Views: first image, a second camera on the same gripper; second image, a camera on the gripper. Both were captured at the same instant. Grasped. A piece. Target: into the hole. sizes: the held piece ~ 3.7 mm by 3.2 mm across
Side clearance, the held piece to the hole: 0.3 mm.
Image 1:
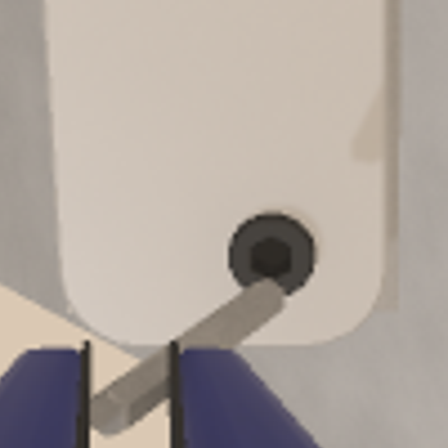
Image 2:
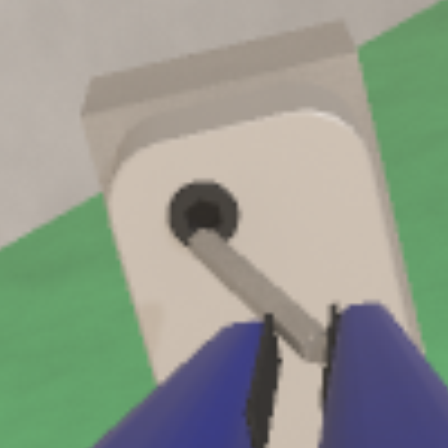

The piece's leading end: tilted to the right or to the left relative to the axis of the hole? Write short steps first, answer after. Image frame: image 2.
Leading end at (203, 242)
30 mm back along its center line: (298, 329)
If it were straight, that would be at (203, 335)
The difference has a component of 94.9 px to the right
At about 10.08 px/mm, that's 94.9 / 10.08 = 9.4 mm
Its rear end leans asin(9.4 / 30) = 18° that way, so its leading end points to the left
Final answer: left
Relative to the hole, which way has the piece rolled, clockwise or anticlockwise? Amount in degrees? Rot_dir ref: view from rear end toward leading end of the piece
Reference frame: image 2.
Unclear from this view: probably between 21° clockwise and 8° anticlockwise. A closer look or another angle would help.
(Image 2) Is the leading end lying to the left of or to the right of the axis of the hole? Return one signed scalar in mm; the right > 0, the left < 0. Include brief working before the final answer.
Leading end at (203, 242), hole at (203, 218)
Gap along the axis ≈ 10.6 mm
Pushed straight in, it lands at (202, 216)
Its miss has a component of 0.5 px to the left
Scale that way ≈ 8.35 px/mm
Offset = 0.5 / 8.35 = 0.1 mm
Final answer: -0.1
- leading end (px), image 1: (268, 297)
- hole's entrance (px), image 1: (271, 258)
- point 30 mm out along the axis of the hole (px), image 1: (261, 373)
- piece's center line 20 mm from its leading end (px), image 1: (186, 356)
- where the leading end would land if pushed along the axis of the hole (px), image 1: (271, 261)
